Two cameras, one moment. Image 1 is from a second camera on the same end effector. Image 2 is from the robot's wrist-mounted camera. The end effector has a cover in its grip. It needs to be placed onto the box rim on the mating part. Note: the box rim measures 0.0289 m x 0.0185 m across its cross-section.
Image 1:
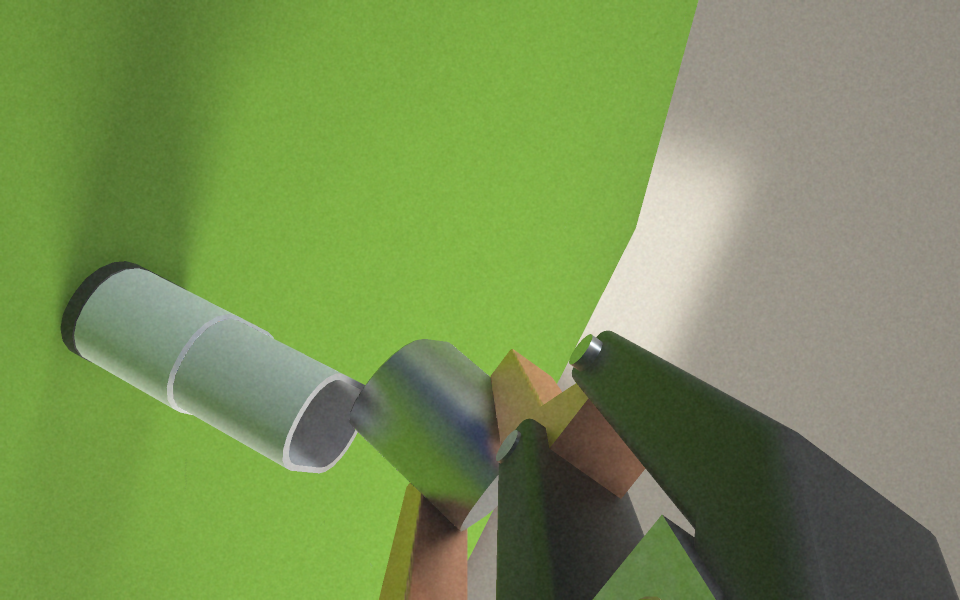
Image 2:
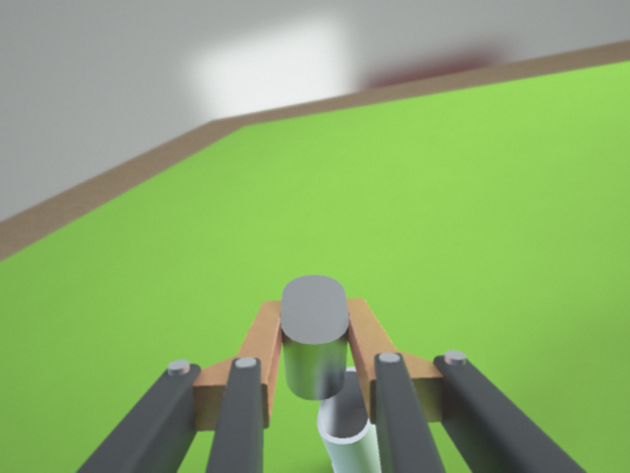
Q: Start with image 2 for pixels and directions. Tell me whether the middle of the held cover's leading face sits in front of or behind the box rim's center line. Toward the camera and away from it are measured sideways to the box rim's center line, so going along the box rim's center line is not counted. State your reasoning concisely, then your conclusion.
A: Image 2: leading end at (315, 361), box rim at (346, 401)
Image 1: leading end at (404, 382), box rim at (330, 425)
Let g be the gap along the axis, d the offset away from image 2's camera, and s the offset to the right in image 2
s ≈ -5.6 mm
In image 2 it looks 17.0 mm out along the axis: 0.6 g + 0.8 d + 0.03 s = 17.0
In image 1 it looks 8.7 mm out along the axis: 0.92 g + 0.32 d + 0.2 s = 8.7
Solving: g = 4.3 mm, d = 18.2 mm
So: Behind
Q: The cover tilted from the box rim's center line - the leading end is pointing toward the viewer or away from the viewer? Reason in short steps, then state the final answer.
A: If it were straight, the cover would be seen about 44° from end-on
It's seen about 38° from end-on
Its back end leans 44 - 38 = 6° toward the viewer, so its leading end points away from the viewer
So: Away
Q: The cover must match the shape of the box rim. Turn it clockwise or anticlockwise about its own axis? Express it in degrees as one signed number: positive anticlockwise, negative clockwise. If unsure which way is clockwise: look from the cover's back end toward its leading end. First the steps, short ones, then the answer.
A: Across its leading end, its midline runs from (286, 362) to (344, 360)
Matched to the box rim, that would run from (287, 356) to (344, 366)
So it's rolled about 14° anticlockwise
So: -14
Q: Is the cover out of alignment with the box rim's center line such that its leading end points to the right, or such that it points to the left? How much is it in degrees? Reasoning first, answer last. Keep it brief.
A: Leading end at (315, 361)
20 mm back along its center line: (314, 324)
If it were straight, that would be at (300, 323)
The difference has a component of 12.5 px to the right
At about 2.84 px/mm, that's 12.5 / 2.84 = 4.4 mm
Its back end leans asin(4.4 / 20) = 13° that way, so its leading end points to the left
So: 13° left
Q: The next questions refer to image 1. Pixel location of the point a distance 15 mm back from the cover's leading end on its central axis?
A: (457, 430)
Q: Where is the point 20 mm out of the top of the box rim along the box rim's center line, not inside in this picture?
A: (424, 475)
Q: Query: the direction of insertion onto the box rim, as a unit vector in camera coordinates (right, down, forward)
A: [-0.88, -0.39, 0.27]
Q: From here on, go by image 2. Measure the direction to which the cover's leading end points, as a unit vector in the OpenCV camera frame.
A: [0.01, 0.84, 0.55]
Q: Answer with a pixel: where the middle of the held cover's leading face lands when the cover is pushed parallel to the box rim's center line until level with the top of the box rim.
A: (318, 368)
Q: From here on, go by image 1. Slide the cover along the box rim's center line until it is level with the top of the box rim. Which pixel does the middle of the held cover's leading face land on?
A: (387, 373)
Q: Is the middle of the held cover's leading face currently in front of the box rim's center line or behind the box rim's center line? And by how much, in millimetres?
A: 13.5 mm behind
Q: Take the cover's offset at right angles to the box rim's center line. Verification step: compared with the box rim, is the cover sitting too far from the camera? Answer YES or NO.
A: YES
